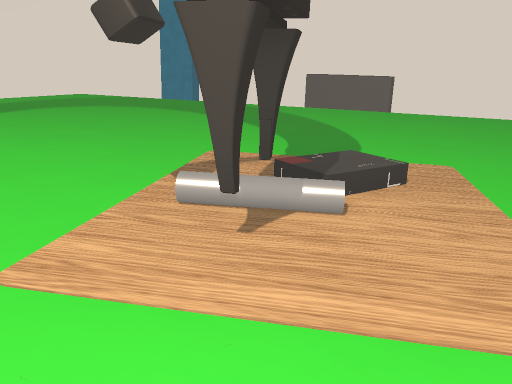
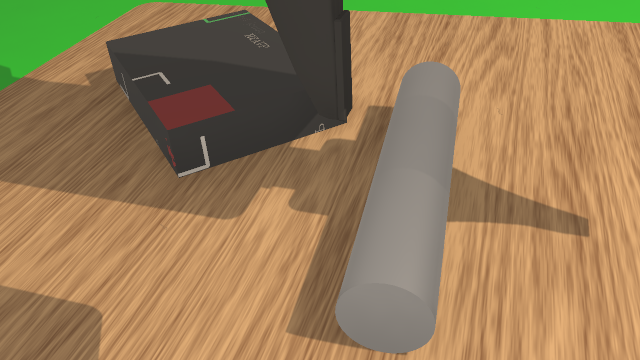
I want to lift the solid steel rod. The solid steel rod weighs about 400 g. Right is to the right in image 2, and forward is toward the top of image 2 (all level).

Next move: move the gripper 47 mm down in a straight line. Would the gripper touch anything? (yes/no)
yes
